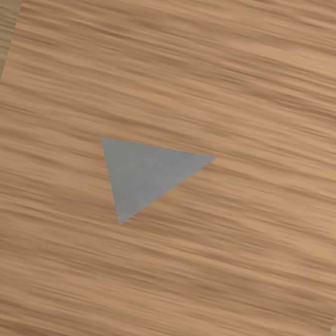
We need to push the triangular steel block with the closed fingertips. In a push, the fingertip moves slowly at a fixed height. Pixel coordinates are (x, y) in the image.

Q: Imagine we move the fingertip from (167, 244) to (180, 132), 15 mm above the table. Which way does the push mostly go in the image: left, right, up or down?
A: up

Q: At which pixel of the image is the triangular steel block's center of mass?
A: (146, 173)

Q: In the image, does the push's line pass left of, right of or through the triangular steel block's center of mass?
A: Right of it

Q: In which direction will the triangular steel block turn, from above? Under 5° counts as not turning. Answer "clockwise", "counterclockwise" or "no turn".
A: counterclockwise
